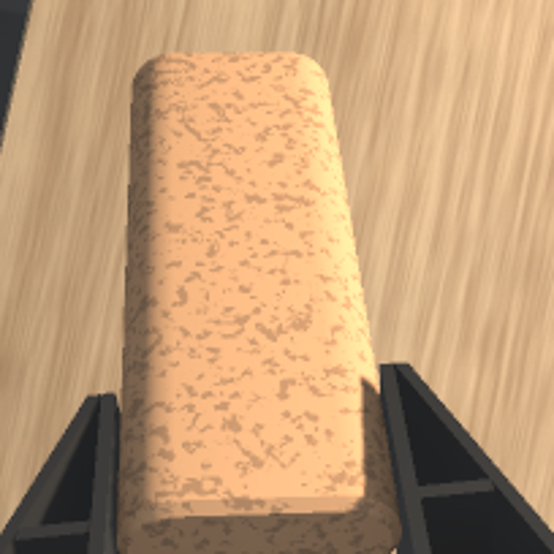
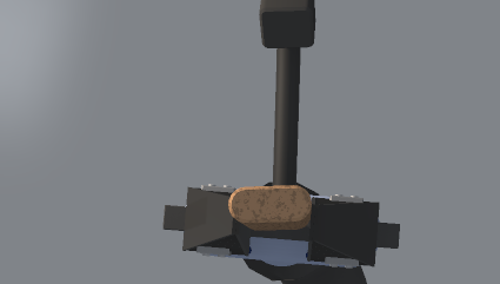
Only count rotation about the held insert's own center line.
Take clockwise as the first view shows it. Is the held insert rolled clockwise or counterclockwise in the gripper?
Clockwise
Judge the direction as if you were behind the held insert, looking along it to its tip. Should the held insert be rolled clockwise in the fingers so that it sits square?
No
